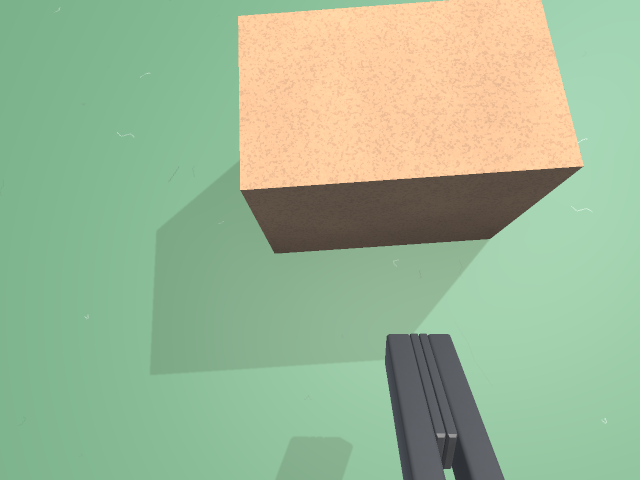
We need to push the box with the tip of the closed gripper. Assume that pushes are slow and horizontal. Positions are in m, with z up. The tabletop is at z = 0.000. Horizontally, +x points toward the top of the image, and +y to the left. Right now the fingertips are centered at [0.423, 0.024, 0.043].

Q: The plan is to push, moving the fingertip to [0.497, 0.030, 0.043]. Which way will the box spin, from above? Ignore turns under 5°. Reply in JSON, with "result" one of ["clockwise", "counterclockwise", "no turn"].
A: {"result": "no turn"}

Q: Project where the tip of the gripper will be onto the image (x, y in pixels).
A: [384, 119]

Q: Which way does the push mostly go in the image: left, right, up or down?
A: up

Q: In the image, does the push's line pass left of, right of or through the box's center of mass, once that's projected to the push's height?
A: Through it
